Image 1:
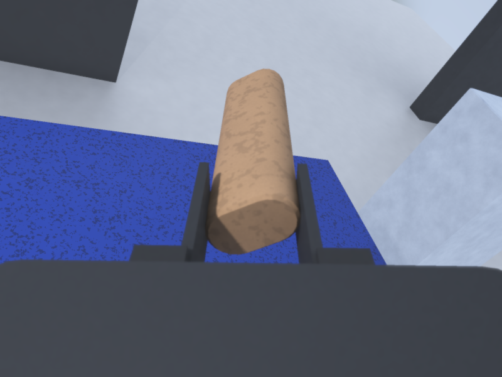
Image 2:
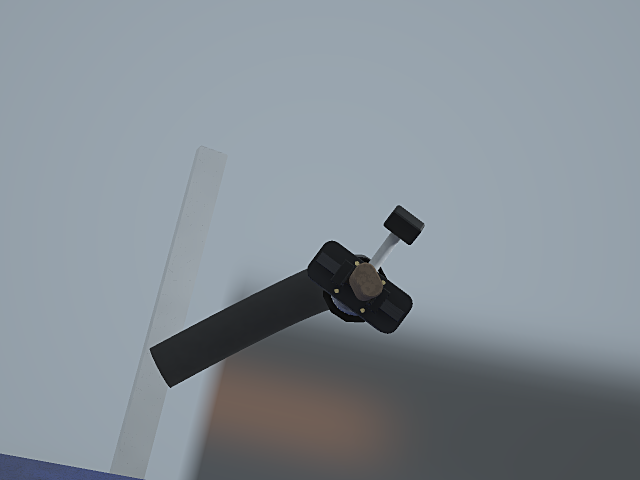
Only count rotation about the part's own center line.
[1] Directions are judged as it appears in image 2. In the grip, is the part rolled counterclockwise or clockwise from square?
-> Clockwise

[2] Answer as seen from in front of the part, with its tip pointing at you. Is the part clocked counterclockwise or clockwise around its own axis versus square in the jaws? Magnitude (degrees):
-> 26.4° clockwise

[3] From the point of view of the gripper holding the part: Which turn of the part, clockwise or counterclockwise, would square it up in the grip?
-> Clockwise

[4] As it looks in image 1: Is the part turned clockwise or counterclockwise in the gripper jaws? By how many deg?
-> 26.4° counterclockwise
